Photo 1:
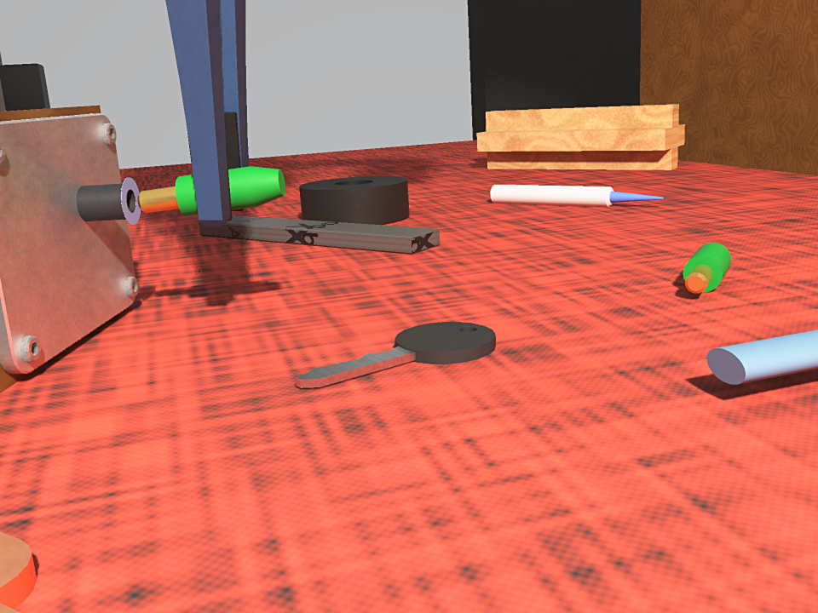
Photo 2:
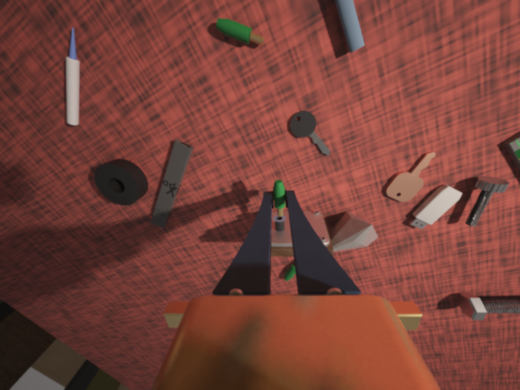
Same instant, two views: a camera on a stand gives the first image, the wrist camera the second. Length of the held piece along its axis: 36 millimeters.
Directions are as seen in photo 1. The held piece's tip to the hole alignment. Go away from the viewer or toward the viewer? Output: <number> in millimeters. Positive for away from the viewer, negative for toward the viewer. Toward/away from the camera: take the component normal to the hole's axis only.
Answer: 1

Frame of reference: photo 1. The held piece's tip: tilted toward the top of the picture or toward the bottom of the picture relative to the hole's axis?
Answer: down

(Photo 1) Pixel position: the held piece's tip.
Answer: [141, 202]

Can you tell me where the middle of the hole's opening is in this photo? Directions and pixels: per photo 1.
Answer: [131, 201]

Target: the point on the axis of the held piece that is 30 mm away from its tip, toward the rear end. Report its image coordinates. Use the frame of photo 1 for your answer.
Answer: [257, 186]

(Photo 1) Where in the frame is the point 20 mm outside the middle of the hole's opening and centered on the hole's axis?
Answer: [209, 197]

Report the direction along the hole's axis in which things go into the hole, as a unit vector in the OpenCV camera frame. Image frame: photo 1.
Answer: [-1.00, 0.04, 0.08]

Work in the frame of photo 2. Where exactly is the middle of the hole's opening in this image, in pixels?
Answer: [279, 218]

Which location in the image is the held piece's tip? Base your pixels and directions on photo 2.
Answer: [280, 215]

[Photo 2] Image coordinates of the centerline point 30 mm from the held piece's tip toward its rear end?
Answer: [278, 187]

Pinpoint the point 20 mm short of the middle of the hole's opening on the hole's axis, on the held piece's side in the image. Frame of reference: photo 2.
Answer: [278, 199]

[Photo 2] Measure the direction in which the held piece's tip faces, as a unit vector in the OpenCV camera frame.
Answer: [0.10, 0.85, 0.53]

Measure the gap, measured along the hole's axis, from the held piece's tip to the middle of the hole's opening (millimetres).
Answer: 3 mm

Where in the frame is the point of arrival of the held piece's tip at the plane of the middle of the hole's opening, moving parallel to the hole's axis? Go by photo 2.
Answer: [280, 218]

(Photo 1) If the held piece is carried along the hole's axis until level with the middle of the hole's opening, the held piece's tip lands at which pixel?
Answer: [129, 203]

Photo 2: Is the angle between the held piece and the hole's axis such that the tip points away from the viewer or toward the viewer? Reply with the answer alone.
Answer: away
